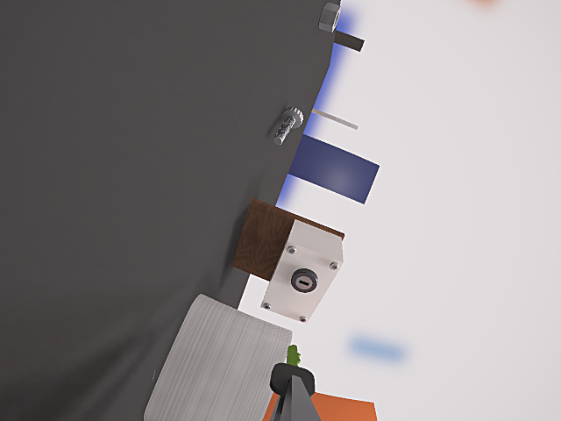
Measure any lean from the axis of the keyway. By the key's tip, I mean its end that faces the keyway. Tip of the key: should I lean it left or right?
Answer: Right.
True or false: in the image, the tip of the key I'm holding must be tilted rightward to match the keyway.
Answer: True
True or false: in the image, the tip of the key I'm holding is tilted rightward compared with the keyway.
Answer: False
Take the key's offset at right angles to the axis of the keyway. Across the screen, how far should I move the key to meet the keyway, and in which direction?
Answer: 1 mm to the left
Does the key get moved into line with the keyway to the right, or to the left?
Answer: left
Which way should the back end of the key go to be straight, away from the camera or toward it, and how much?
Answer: Away from the camera, 19 degrees.
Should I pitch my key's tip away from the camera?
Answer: No.
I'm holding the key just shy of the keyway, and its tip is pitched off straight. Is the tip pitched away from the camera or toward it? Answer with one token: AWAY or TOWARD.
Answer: AWAY
